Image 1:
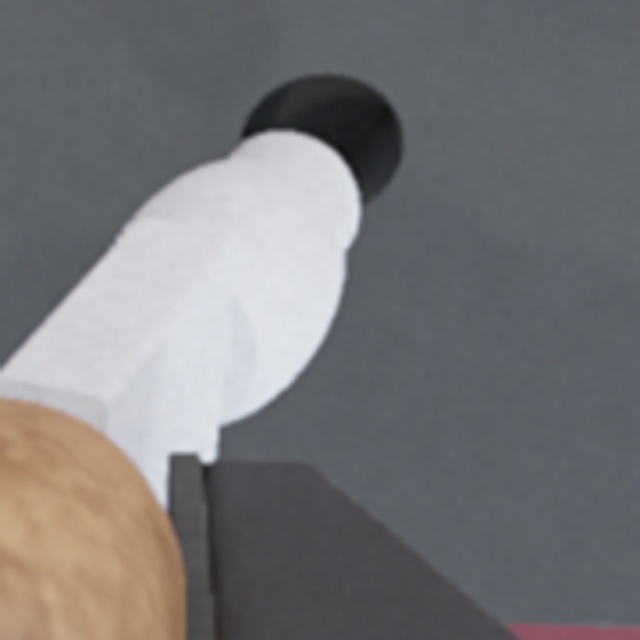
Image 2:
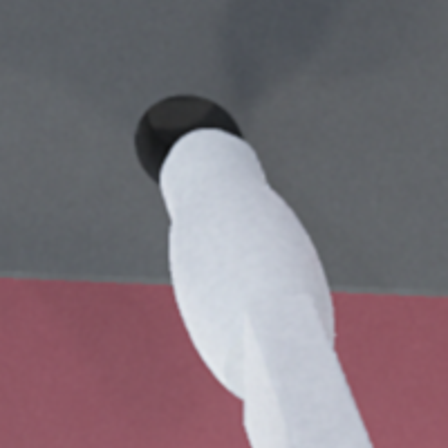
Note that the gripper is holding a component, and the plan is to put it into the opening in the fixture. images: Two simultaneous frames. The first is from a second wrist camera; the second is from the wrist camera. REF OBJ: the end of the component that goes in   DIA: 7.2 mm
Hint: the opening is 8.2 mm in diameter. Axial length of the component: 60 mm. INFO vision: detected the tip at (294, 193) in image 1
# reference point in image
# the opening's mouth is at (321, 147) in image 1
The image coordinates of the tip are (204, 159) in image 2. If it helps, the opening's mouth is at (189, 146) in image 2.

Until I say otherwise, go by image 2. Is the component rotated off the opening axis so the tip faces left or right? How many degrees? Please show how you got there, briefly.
Tip at (204, 159)
30 mm back along its center line: (307, 443)
If it were straight, that would be at (148, 377)
The difference has a component of 174.3 px right
At about 16.49 px/mm, that's 174.3 / 16.49 = 10.6 mm
Its rear end leans asin(10.6 / 30) = 21° that way, so its tip points left
Answer: Left, 21 deg

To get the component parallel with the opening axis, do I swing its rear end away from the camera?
No

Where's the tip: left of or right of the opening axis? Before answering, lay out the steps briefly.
Tip at (204, 159), opening at (189, 146)
Gap along the axis ≈ 3.6 mm
Pushed straight in, it lands at (210, 139)
Its miss has a component of 18.0 px right
Scale that way ≈ 13.57 px/mm
Offset = 18.0 / 13.57 = 1.3 mm
Answer: Right

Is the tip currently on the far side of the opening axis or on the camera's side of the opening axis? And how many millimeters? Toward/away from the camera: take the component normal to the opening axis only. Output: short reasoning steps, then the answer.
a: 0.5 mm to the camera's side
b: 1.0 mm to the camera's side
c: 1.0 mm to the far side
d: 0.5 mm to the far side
Image 2: tip at (204, 159), opening at (189, 146)
Image 1: tip at (294, 193), opening at (321, 147)
Let g be the gap along the axis, d the offset away from image 2's camera, and s the offset to the right in image 2
s ≈ 1.3 mm
In image 2 it looks 0.6 mm out along the axis: 0.44 g + 0.9 d - 0.01 s = 0.6
In image 1 it looks 2.0 mm out along the axis: 0.5 g - 0.76 d - 0.43 s = 2.0
Solving: g = 3.5 mm, d = -1.0 mm
Answer: b
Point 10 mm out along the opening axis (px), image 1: (338, 252)
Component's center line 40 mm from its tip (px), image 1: (47, 512)
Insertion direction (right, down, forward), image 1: [0.00, -0.57, 0.82]
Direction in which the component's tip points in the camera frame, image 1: [0.30, -0.36, 0.88]
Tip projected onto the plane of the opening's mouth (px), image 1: (288, 157)

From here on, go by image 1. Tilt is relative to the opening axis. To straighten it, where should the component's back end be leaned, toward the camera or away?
It should be leaned away from the camera.

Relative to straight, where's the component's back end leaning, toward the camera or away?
It's leaning toward the camera.
